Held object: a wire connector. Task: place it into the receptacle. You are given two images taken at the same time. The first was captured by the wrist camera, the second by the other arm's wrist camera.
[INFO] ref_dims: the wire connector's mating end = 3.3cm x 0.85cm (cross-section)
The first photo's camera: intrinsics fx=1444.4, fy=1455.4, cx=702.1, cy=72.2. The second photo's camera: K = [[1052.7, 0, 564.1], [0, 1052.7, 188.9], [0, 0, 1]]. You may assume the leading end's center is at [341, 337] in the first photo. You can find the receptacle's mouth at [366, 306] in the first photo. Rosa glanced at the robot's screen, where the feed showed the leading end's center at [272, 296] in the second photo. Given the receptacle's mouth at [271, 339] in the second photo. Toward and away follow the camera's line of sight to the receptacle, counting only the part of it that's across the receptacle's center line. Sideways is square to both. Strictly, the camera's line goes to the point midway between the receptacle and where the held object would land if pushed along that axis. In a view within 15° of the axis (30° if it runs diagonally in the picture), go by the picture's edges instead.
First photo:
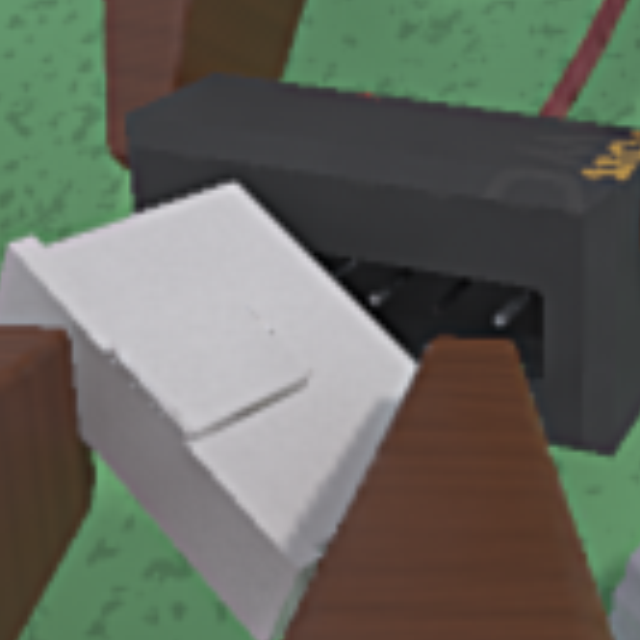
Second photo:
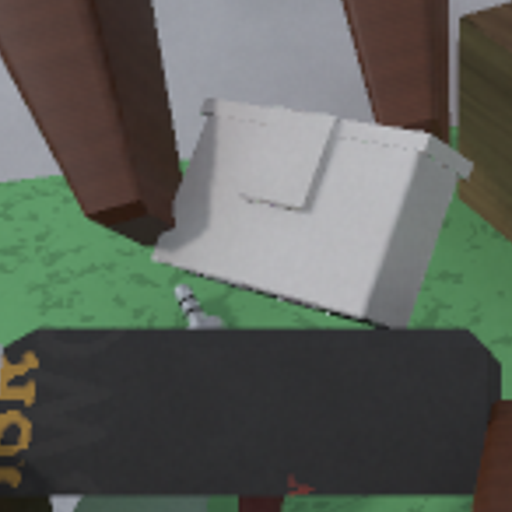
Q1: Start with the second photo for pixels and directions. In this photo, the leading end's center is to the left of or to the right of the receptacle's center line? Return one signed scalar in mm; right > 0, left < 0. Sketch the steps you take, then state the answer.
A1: Leading end at [272, 296], receptacle at [271, 339]
Gap along the axis ≈ 4.9 mm
Pushed straight in, it lands at [269, 339]
Its miss has a component of 2.2 px left
Scale that way ≈ 9.3 px/mm
Offset = 2.2 / 9.3 = 0.2 mm
Answer: -0.2
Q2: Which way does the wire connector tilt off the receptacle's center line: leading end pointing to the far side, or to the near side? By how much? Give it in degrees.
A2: 5 deg to the far side
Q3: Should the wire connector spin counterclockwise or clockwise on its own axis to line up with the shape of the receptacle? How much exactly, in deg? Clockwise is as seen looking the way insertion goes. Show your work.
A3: Across its leading end, its midline runs from [174, 268] to [384, 328]
Matched to the receptacle, that would run from [136, 253] to [410, 339]
So it's rolled about 27° clockwise
Answer: 27 deg counterclockwise
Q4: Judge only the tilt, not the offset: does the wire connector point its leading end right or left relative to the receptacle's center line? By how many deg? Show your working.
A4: Leading end at [272, 296]
20 mm back along its center line: [332, 133]
If it were straight, that would be at [283, 126]
The difference has a component of 49.5 px right
At about 8.8 px/mm, that's 49.5 / 8.8 = 5.6 mm
Its back end leans asin(5.6 / 20) = 16° that way, so its leading end points left
Answer: 16 deg left
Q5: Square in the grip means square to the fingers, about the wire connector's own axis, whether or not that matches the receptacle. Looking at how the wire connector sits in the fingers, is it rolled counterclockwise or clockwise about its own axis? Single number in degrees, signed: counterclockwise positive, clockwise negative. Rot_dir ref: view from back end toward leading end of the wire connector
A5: -27
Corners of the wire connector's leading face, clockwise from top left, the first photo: [233, 177], [492, 437], [456, 505], [209, 248]
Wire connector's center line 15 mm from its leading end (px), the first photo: [194, 408]
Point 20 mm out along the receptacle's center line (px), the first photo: [234, 418]
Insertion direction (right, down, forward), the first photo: [0.28, -0.27, 0.92]
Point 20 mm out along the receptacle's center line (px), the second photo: [282, 165]
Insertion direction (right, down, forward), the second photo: [0.00, 0.97, -0.23]
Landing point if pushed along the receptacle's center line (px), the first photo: [370, 312]
